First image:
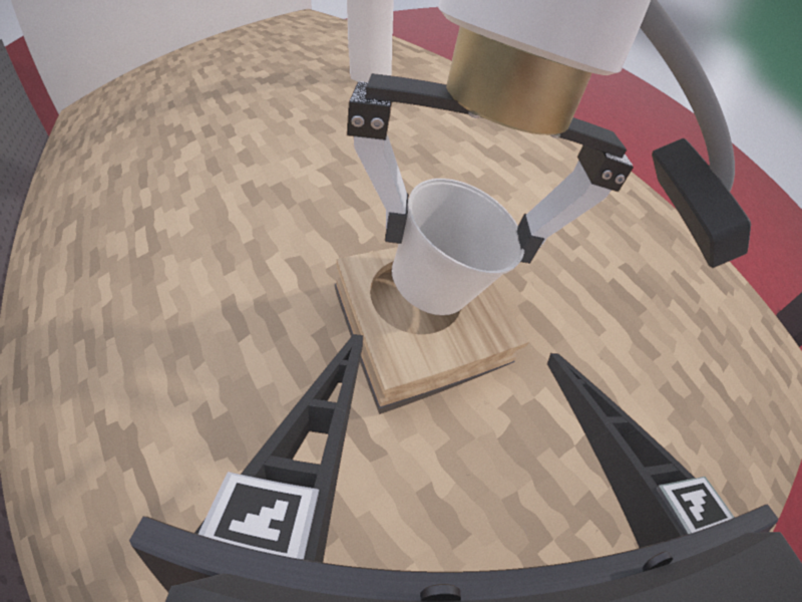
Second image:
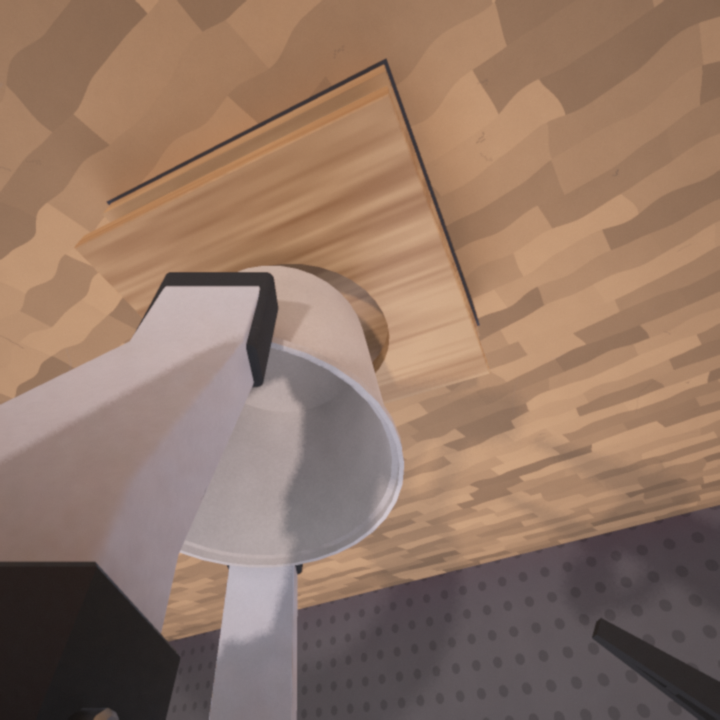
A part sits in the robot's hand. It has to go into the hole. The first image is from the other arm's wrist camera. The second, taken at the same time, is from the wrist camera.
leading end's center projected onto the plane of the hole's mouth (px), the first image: (428, 289)
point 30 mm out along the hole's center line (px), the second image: (290, 406)
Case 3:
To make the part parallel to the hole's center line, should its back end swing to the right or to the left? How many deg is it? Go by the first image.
10° left
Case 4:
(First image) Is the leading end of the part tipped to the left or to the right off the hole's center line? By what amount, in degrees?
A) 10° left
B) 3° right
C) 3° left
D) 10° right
A
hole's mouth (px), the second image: (299, 341)
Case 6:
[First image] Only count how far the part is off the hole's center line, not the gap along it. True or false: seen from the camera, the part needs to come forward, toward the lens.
True
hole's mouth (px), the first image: (417, 293)
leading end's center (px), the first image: (432, 278)
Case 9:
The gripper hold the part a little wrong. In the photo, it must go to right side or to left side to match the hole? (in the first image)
Left side
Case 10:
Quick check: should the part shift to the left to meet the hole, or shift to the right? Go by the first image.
It should shift to the left.
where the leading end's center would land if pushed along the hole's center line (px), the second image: (283, 323)
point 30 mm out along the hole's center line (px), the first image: (425, 263)
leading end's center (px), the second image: (279, 346)
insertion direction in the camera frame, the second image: [0.00, -0.69, 0.72]
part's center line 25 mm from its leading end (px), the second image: (266, 394)
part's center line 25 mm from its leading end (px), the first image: (448, 254)
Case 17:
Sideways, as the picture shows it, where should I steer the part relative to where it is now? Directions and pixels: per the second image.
Further right
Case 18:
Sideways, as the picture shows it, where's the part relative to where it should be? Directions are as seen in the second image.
Too far left
